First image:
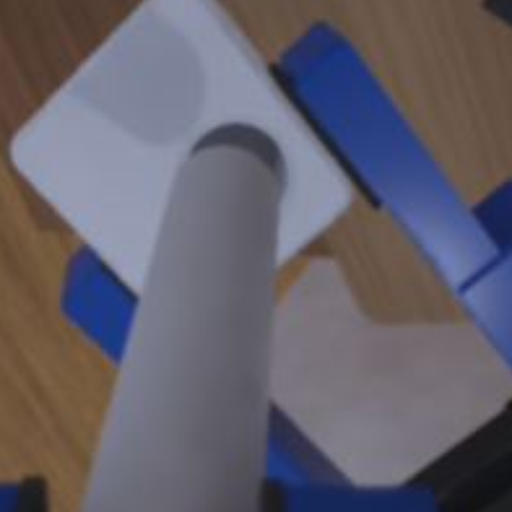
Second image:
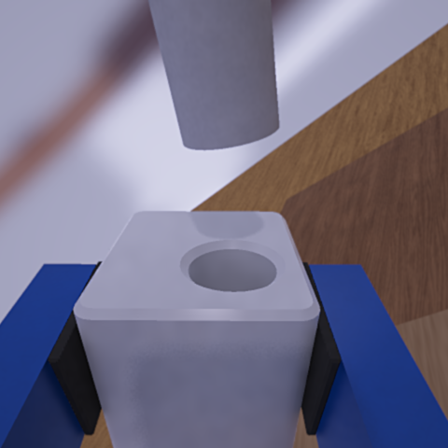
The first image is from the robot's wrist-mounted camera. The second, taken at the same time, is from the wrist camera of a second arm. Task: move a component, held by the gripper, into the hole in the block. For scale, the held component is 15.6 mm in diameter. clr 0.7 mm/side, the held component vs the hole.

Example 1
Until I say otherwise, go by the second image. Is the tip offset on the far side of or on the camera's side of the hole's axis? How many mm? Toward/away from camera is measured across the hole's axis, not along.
far side, 2 mm
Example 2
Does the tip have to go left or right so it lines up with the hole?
right
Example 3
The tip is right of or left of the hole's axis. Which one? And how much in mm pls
left, 1 mm
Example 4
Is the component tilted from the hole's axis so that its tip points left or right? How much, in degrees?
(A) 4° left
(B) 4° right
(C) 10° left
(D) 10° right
D
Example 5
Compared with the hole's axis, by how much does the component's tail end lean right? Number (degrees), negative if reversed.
-10
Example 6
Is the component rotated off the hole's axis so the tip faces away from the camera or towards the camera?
away
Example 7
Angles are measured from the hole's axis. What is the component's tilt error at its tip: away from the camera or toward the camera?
The tip is off by 5° away from the camera.
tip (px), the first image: [224, 201]
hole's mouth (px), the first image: [236, 180]
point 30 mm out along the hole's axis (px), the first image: [241, 224]
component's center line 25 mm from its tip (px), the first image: [210, 285]
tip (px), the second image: [230, 133]
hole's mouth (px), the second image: [232, 262]
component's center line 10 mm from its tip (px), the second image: [219, 60]
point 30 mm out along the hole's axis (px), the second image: [236, 76]
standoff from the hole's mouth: 22 mm
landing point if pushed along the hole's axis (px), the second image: [228, 256]
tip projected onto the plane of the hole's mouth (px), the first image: [223, 171]
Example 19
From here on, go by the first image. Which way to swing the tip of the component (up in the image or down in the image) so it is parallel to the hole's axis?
down
